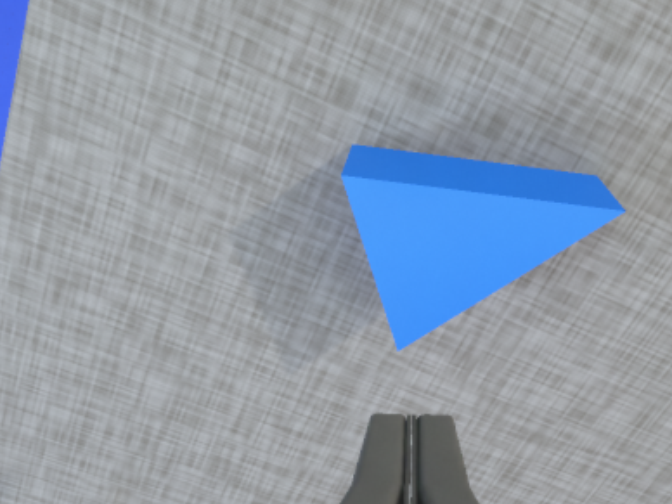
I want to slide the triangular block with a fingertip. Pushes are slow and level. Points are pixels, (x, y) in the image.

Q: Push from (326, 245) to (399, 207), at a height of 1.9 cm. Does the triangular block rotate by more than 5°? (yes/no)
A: yes
